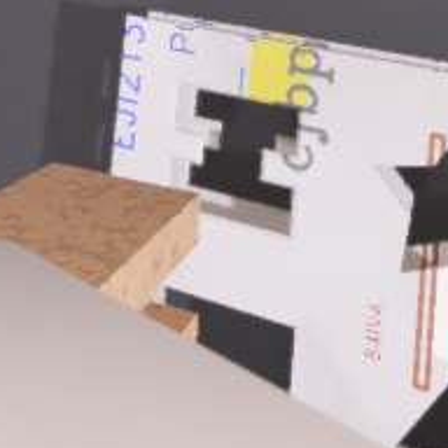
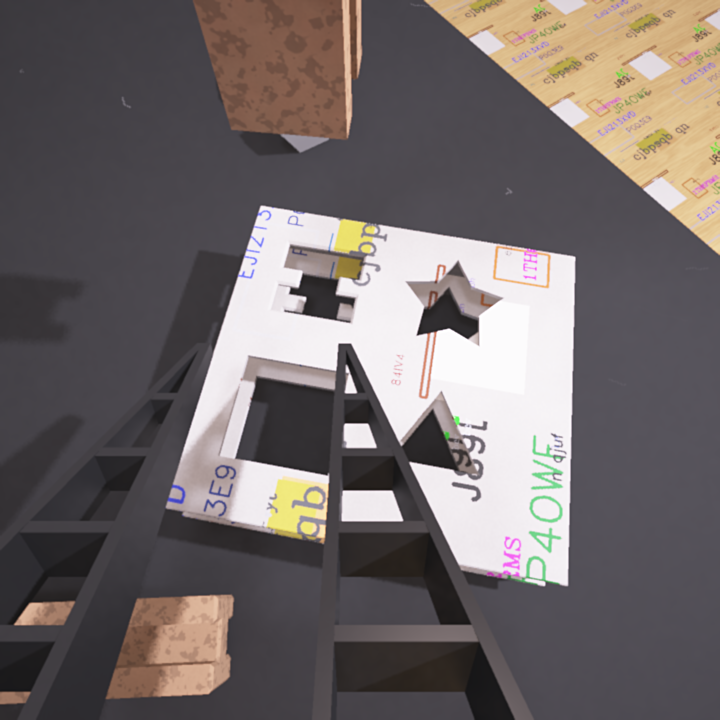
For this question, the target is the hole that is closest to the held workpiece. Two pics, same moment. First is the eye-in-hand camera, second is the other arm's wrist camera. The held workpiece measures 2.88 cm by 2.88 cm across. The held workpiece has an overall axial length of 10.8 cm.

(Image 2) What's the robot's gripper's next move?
Twist the held workpiece 4° clockwise, as seen from its rear end. Then push it straight in.
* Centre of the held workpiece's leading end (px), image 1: (122, 256)
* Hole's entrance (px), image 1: (230, 157)
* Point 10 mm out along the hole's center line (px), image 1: (222, 165)
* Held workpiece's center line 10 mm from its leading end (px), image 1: (103, 273)
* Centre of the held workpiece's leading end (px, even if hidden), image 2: (299, 95)
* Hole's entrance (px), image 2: (318, 280)
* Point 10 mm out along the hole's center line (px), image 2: (317, 267)
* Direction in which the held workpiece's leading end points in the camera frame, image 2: [0.01, 0.37, 0.93]
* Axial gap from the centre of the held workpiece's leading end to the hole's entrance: 90 mm
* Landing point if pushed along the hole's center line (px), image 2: (317, 281)
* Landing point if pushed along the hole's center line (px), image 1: (228, 159)

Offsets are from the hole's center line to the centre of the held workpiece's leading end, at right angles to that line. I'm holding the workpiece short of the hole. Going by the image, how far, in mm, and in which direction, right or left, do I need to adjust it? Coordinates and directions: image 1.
1 mm, right

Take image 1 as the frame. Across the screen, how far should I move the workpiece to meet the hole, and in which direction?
1 mm to the right
